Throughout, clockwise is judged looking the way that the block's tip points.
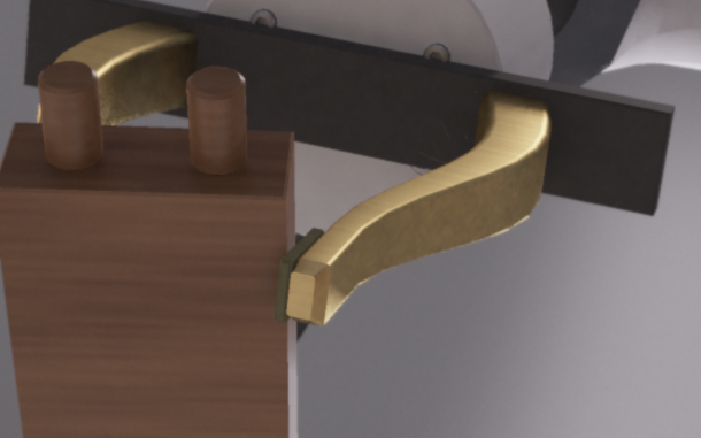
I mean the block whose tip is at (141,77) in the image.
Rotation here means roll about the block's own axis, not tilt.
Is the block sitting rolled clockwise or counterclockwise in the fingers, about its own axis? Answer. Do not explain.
Clockwise
